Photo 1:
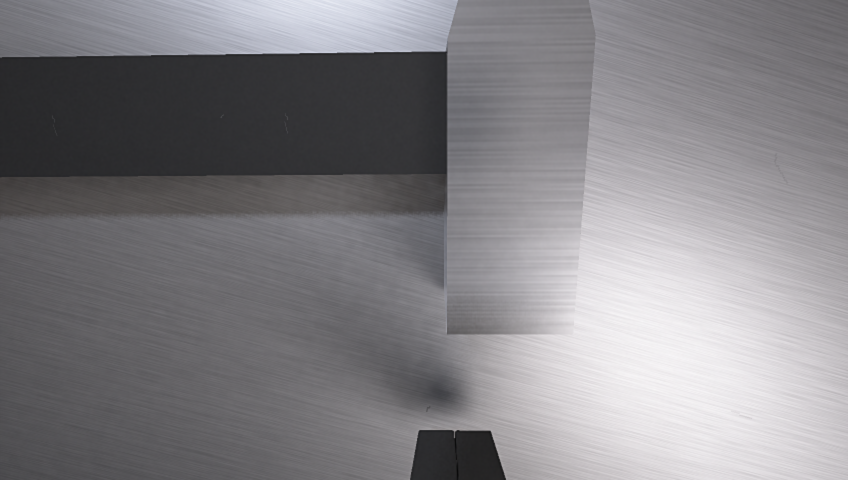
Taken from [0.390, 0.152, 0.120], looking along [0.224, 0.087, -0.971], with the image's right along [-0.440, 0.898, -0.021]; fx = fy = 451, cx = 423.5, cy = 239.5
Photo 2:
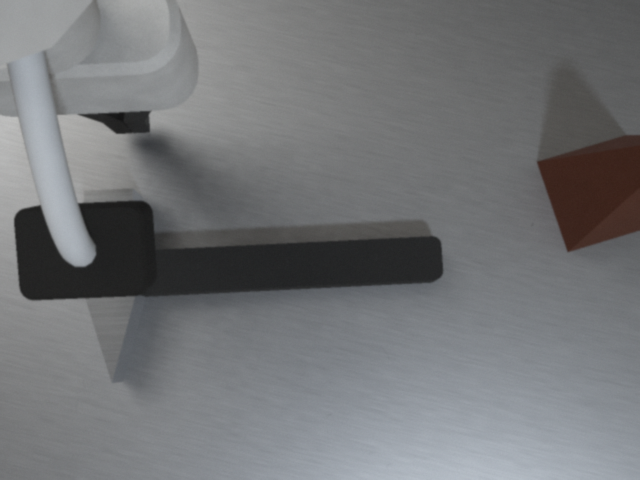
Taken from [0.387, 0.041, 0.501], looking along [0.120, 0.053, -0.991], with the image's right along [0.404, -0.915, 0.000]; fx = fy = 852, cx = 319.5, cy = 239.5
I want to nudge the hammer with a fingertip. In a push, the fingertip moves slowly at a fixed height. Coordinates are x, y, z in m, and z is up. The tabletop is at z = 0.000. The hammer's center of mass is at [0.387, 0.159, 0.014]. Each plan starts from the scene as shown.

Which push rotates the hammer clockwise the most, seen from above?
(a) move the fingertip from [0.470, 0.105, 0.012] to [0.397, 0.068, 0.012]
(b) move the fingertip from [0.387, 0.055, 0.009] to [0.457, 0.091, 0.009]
(a)

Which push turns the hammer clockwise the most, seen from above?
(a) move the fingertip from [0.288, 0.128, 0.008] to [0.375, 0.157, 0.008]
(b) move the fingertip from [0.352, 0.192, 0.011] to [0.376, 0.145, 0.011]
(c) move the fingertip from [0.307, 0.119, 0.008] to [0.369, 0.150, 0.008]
(c)

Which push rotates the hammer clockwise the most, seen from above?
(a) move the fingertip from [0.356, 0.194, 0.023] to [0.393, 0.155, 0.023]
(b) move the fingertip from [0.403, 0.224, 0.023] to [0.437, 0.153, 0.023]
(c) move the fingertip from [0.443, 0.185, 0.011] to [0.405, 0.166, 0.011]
(b)

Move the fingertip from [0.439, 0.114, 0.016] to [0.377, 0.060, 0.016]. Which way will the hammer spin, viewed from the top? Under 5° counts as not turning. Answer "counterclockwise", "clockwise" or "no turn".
clockwise

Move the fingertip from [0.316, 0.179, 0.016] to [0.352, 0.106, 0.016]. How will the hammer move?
It slides, and turns counterclockwise by about 35° (seen from above).
